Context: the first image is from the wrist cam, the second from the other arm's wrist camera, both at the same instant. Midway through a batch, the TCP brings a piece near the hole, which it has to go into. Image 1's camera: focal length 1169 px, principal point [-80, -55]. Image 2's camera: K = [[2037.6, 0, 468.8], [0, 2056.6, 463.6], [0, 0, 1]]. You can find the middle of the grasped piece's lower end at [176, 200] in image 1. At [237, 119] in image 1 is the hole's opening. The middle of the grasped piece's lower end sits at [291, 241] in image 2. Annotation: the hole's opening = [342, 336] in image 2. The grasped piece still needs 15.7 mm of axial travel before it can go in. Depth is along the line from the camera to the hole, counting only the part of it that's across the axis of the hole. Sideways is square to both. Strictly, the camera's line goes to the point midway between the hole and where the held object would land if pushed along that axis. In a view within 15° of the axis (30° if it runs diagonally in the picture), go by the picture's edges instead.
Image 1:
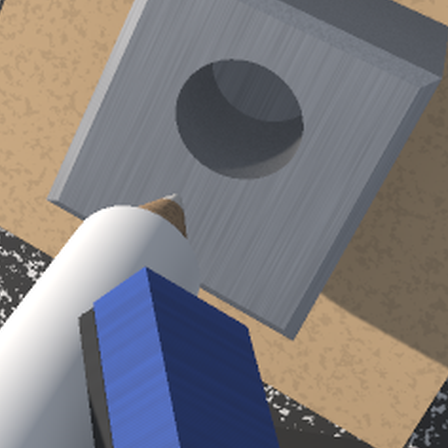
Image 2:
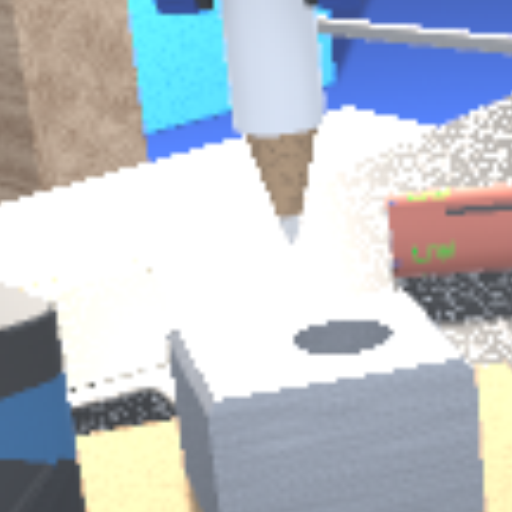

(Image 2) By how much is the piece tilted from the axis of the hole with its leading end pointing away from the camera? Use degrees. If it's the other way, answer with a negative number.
0
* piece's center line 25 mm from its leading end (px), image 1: [114, 299]
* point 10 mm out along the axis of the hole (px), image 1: [221, 147]
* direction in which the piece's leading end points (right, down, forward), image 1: [0.43, -0.20, 0.88]
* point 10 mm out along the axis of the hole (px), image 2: [336, 274]
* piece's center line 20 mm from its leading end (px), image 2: [278, 111]
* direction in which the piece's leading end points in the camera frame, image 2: [0.06, 0.91, 0.41]
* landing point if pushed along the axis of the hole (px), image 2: [301, 339]
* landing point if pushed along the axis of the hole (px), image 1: [206, 152]
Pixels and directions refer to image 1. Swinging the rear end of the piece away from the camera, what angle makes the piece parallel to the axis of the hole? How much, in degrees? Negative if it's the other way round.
0
